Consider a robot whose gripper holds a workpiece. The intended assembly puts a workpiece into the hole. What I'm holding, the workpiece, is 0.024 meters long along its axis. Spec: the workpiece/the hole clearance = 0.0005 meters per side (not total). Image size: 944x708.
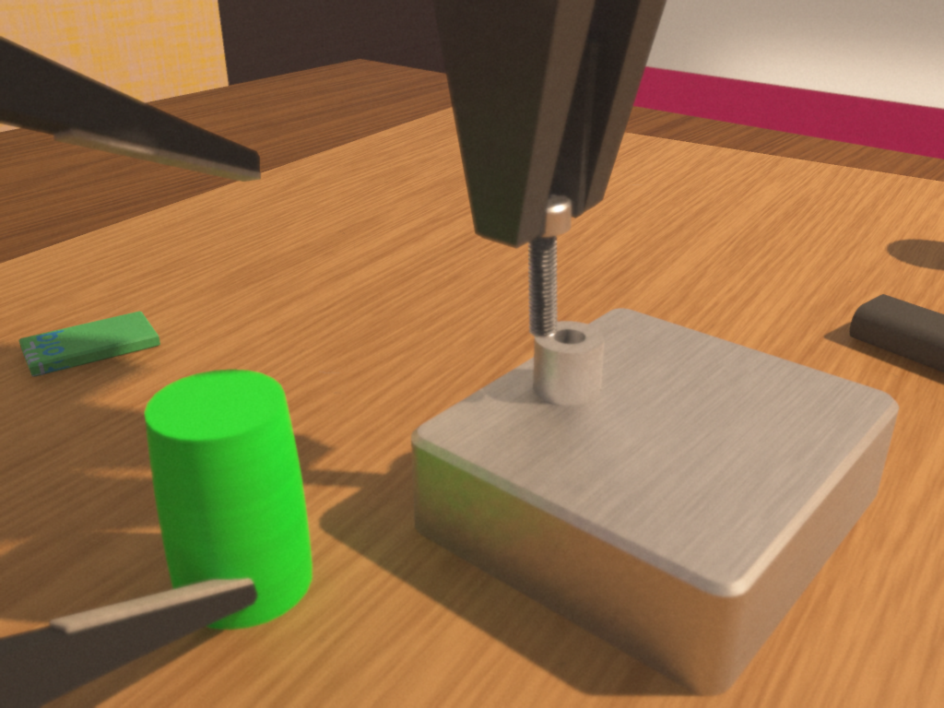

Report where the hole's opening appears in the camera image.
(569, 336)

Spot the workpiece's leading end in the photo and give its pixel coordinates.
(543, 332)

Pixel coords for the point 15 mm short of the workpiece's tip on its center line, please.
(542, 252)

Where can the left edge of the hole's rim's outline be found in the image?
(552, 335)

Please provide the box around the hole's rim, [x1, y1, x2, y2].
[552, 329, 585, 344]

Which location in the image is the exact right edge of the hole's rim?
(585, 337)

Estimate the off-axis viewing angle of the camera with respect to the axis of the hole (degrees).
63°

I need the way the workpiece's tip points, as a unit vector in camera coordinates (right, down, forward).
[0.04, 0.88, 0.47]

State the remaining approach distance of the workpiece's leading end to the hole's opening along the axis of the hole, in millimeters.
3 mm

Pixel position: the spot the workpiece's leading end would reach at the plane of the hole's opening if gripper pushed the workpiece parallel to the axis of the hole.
(542, 346)

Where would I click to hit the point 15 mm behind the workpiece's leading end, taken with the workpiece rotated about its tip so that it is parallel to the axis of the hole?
(545, 252)

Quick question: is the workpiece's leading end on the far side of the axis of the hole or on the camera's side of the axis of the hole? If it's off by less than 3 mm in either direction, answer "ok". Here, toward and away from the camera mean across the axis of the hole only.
Camera's side

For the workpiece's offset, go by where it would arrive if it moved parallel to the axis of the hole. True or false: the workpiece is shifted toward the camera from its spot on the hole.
True

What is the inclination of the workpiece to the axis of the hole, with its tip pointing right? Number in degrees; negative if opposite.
2

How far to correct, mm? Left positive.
-5 mm

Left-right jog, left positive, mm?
-5 mm

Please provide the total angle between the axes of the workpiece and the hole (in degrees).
2°
